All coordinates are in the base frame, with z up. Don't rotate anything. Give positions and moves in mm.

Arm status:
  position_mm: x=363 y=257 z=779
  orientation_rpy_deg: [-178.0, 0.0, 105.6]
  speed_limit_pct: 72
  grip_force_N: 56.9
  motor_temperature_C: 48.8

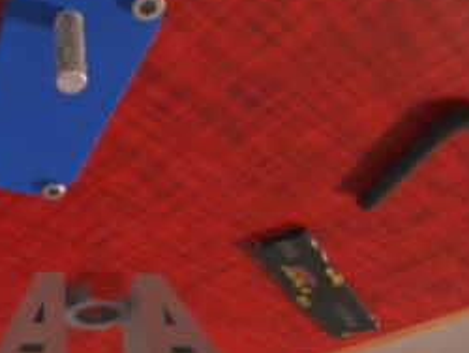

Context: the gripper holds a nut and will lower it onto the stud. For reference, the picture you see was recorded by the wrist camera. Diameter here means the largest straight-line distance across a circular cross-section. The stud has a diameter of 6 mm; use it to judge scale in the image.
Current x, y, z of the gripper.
x=363 y=257 z=779

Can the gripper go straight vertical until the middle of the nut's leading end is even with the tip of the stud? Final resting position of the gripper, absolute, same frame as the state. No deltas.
x=363 y=257 z=740
